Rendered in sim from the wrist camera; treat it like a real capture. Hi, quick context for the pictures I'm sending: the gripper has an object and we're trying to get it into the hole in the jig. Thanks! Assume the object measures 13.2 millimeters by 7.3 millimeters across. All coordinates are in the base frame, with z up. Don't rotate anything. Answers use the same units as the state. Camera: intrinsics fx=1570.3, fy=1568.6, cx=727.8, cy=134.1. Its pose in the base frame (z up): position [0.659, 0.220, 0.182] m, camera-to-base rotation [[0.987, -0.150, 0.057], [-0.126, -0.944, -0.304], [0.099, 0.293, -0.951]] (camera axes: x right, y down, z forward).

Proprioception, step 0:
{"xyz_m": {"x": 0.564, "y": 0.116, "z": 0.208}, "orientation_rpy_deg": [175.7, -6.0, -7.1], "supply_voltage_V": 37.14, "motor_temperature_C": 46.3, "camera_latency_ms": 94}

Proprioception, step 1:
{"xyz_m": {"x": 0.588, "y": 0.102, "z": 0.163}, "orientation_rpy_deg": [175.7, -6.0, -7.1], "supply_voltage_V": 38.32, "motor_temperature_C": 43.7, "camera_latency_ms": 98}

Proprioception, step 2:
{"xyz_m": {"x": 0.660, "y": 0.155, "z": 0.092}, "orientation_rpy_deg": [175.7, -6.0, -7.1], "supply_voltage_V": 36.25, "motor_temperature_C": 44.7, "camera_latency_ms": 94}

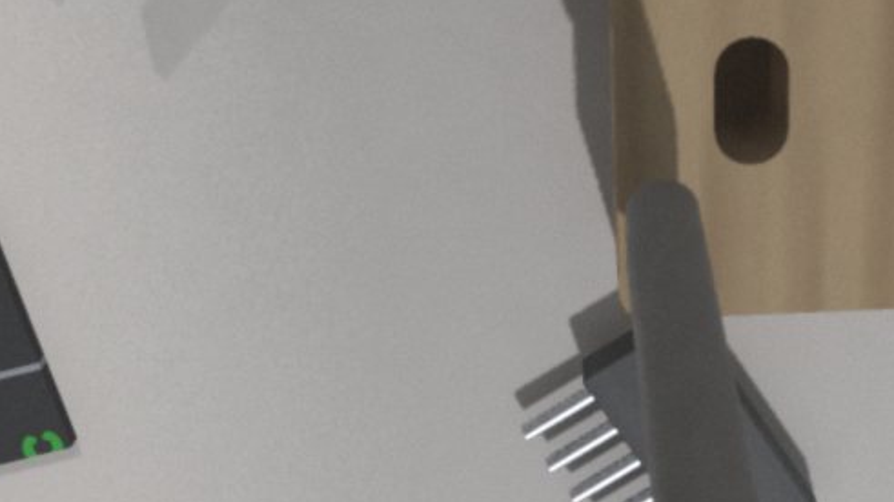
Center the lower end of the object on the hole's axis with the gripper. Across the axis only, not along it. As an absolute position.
{"x": 0.671, "y": 0.165, "z": 0.092}
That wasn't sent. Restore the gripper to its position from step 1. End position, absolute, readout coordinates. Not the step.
{"x": 0.588, "y": 0.102, "z": 0.163}
